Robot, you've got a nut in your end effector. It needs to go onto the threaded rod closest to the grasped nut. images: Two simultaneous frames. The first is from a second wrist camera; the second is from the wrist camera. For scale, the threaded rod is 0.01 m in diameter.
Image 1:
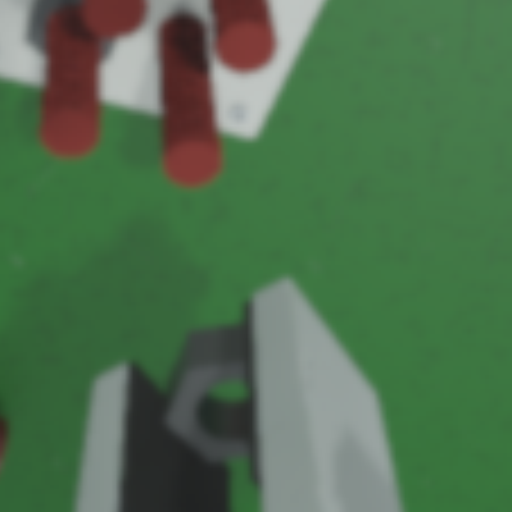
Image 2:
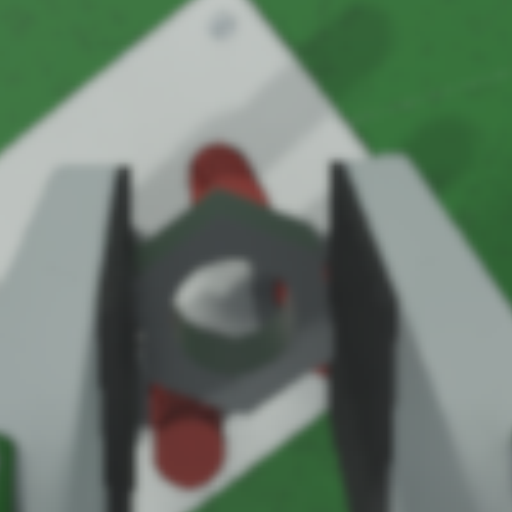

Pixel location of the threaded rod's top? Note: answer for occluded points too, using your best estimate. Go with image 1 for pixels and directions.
(193, 164)
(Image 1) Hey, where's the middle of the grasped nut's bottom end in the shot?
(233, 370)
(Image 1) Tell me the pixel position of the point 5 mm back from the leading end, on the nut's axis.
(234, 394)
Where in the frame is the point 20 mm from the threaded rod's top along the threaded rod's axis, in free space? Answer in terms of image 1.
(200, 248)
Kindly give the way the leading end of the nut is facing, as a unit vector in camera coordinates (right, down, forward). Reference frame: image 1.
[-0.10, -0.66, 0.75]
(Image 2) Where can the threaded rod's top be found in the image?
(233, 215)
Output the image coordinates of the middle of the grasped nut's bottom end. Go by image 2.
(230, 282)
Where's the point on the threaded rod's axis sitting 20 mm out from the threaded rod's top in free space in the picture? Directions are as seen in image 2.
(243, 244)
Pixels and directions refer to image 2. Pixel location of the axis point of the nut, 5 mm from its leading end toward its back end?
(232, 303)
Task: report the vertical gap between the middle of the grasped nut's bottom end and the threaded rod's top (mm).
45 mm
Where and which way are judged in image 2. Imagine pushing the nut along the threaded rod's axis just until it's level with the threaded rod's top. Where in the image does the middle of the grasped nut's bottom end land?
(210, 206)
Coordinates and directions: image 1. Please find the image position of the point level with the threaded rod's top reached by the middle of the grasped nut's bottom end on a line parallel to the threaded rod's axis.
(211, 161)
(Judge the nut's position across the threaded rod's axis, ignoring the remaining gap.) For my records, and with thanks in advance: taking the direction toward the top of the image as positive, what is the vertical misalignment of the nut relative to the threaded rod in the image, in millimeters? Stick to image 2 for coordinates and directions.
+1 mm
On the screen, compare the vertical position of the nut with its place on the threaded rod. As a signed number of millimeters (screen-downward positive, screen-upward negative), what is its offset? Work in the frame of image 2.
-1 mm
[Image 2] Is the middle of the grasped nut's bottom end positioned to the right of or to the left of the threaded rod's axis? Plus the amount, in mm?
Left, 3 mm
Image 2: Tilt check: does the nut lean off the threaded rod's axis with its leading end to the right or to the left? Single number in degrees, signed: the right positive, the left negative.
1
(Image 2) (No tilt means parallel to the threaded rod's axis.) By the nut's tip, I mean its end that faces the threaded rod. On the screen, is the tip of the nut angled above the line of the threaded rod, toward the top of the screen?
Yes
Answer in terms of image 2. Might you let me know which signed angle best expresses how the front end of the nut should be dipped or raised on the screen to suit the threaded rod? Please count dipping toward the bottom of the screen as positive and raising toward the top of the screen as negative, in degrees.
+9°
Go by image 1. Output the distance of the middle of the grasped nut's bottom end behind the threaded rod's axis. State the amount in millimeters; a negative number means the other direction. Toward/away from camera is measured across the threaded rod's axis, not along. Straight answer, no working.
0
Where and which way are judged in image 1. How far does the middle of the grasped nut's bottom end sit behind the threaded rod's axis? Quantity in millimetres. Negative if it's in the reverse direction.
0
